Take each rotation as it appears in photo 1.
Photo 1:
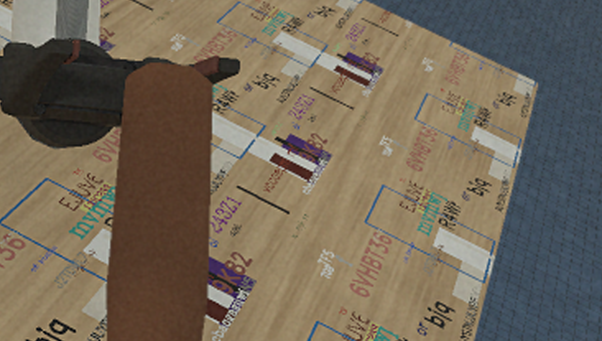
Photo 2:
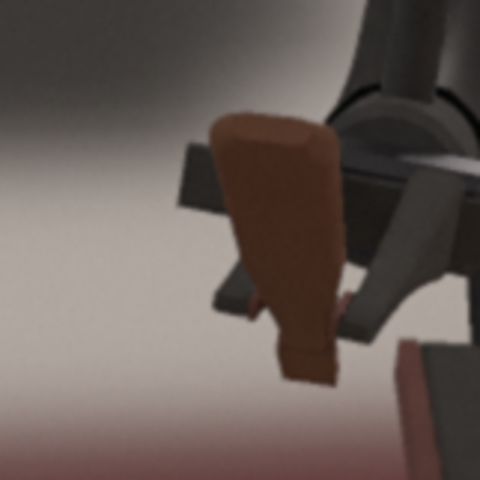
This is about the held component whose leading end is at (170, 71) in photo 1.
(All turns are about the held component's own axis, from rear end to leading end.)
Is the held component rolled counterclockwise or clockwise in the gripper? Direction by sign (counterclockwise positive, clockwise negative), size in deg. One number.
-5
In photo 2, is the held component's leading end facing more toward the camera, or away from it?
toward
